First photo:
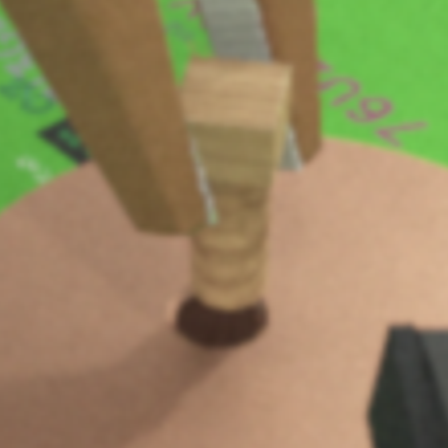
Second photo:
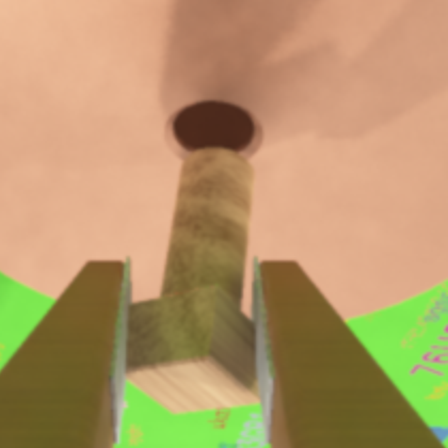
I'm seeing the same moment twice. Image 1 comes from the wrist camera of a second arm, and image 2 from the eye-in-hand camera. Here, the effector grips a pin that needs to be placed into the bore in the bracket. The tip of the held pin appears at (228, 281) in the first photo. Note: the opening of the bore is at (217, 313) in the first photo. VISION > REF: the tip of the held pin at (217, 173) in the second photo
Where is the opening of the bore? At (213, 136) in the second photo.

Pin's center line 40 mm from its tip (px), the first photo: (231, 103)
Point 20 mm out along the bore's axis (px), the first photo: (223, 228)
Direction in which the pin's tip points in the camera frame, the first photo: [0.09, 0.72, 0.68]
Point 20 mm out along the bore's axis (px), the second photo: (208, 223)
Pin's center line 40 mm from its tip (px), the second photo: (191, 372)
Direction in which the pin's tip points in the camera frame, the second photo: [0.12, -0.86, 0.50]
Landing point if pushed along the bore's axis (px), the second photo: (219, 140)
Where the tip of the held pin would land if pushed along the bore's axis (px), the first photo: (226, 313)
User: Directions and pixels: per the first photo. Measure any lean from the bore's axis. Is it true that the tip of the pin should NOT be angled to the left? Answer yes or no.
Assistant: no
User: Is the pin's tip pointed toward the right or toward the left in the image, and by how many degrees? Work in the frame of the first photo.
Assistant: Toward the right, 2.3°
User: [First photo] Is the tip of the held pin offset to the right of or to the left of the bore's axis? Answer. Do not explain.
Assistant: Right
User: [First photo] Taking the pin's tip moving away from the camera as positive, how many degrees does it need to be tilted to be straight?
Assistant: -3.1°
